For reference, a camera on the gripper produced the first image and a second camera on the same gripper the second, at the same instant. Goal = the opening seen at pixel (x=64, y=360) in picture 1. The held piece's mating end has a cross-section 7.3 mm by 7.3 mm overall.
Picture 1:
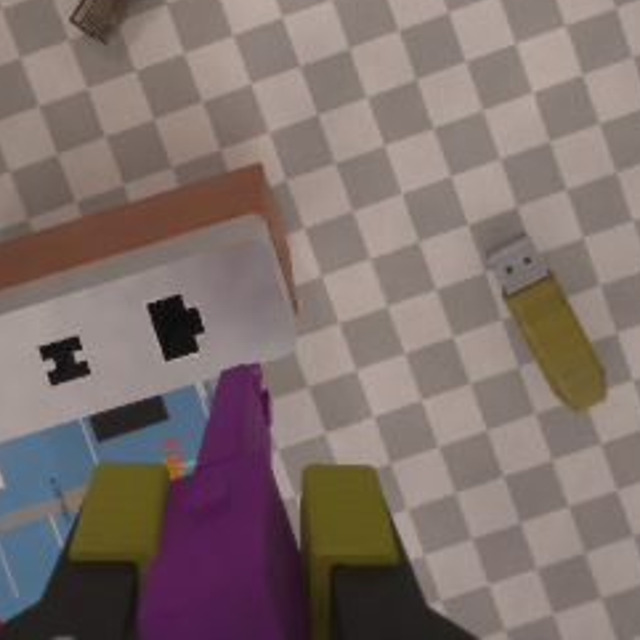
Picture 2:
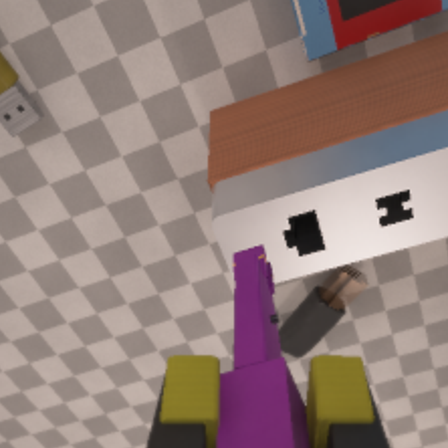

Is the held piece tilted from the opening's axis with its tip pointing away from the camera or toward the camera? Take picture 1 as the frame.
Away

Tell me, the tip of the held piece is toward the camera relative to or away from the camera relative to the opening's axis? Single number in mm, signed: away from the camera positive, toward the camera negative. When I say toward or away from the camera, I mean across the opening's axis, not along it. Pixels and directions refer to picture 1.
-12

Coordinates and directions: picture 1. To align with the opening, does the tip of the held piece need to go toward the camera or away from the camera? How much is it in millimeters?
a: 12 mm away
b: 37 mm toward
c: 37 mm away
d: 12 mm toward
a

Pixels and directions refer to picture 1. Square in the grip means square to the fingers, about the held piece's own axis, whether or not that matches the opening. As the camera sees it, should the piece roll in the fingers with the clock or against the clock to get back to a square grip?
with the clock

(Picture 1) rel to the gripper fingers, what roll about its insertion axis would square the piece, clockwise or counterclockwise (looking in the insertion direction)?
clockwise

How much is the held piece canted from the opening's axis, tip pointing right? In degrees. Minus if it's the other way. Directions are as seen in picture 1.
2

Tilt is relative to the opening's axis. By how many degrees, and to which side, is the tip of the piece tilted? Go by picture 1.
2° to the right
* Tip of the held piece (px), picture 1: (245,386)
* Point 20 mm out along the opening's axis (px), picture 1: (38,413)
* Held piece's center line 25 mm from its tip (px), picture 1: (240,460)
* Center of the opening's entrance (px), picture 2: (394,208)
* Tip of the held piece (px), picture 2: (252,260)
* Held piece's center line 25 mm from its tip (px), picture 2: (258,335)
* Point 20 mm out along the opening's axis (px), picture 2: (410,255)
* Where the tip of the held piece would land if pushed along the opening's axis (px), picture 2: (250,222)
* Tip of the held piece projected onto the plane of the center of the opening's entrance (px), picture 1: (246,346)
